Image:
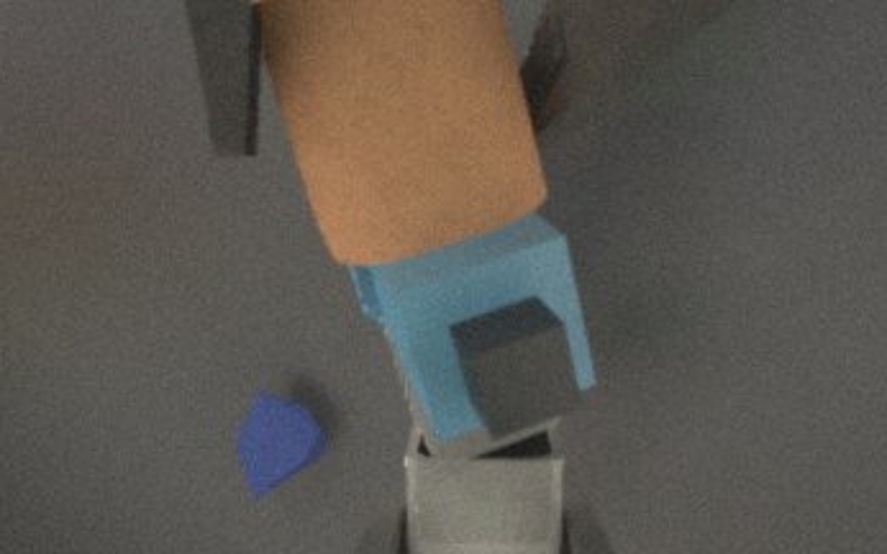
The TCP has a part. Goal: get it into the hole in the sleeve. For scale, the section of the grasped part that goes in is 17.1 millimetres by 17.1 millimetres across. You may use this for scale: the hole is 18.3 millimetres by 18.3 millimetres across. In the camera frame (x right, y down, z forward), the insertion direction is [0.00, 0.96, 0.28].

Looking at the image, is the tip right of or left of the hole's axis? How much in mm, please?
Right, 0.2 mm
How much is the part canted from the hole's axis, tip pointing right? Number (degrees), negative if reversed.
14
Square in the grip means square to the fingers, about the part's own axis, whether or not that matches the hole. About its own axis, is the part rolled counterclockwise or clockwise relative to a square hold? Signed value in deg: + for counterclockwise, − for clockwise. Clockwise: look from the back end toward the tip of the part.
2
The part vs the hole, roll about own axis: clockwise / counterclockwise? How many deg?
Counterclockwise, 15°
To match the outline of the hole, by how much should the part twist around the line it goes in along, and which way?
Clockwise, 15°.
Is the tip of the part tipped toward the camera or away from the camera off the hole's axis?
Away
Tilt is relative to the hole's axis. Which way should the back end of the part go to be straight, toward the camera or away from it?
Away from the camera, by 17°.
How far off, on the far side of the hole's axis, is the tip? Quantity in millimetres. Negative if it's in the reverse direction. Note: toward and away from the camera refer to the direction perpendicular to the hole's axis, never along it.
-11.1
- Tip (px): [485, 415]
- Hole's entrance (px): [484, 438]
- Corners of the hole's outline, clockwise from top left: [423, 421], [545, 421], [553, 457], [415, 457]
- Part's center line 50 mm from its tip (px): [375, 29]
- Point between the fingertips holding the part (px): [379, 133]
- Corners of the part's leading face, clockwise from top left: [412, 408], [524, 367], [566, 421], [441, 468]
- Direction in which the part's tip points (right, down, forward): [0.24, 0.81, 0.54]
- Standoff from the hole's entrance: 6.3 mm
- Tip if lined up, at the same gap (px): [484, 394]
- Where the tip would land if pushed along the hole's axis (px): [485, 461]
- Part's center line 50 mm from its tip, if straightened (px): [485, 17]
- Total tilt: 22°
